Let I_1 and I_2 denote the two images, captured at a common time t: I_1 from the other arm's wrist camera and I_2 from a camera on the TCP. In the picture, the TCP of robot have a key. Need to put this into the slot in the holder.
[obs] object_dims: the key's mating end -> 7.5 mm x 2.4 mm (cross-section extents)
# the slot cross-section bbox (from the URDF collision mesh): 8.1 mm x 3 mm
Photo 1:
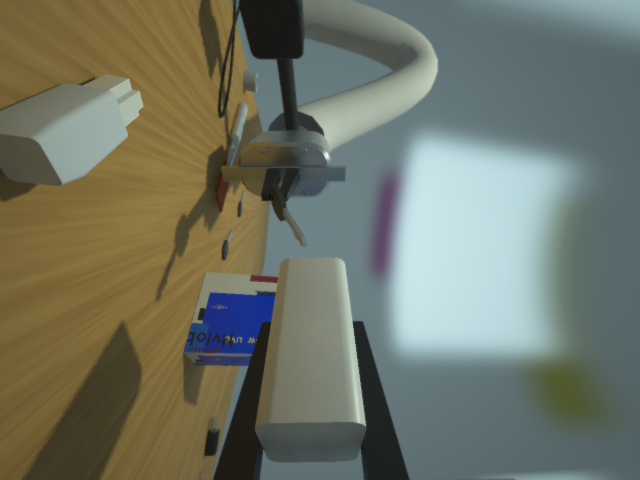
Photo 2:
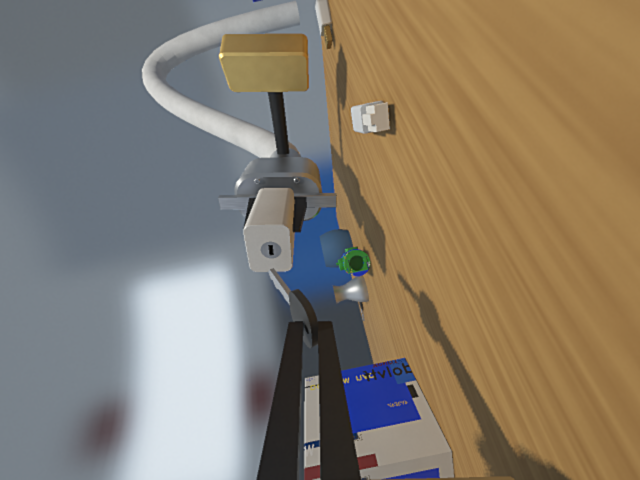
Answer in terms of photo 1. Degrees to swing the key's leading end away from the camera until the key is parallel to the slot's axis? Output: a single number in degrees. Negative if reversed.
-7

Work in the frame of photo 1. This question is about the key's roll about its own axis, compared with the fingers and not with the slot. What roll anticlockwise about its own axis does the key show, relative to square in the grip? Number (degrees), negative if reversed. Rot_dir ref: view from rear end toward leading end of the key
+3

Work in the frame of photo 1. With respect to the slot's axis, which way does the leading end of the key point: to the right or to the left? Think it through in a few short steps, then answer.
Leading end at (305, 245)
50 mm back along its center line: (274, 196)
If it were straight, that would be at (307, 200)
The difference has a component of 32.4 px to the left
At about 1.44 px/mm, that's 32.4 / 1.44 = 22.5 mm
Its rear end leans asin(22.5 / 50) = 27° that way, so its leading end points to the right
=> Right

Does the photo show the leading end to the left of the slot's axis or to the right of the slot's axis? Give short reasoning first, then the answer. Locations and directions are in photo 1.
Leading end at (305, 245), slot at (310, 286)
Gap along the axis ≈ 26.6 mm
Pushed straight in, it lands at (303, 280)
Its miss has a component of 7.1 px to the left
Scale that way ≈ 2.08 px/mm
Offset = 7.1 / 2.08 = 3.4 mm
=> Left

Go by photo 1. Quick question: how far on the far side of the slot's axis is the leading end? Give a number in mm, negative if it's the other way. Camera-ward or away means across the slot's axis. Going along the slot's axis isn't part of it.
-3.6

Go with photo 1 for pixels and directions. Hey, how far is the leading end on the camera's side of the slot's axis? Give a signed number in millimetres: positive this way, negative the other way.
+3.6
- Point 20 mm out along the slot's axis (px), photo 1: (310, 258)
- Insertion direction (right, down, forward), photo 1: [0.01, 0.60, -0.80]
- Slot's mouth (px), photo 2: (271, 250)
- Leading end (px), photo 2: (270, 272)
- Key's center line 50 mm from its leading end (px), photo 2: (311, 329)
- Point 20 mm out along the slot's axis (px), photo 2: (267, 269)
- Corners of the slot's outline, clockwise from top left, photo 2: (268, 245), (272, 245), (273, 255), (269, 255)
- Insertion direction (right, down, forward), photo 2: [-0.04, -0.52, 0.85]
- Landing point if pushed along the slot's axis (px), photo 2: (275, 245)

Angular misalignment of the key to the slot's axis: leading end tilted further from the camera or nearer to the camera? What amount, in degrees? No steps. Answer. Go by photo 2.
Further, 15°

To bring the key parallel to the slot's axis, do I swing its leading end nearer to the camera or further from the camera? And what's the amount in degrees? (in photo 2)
Nearer, 15°
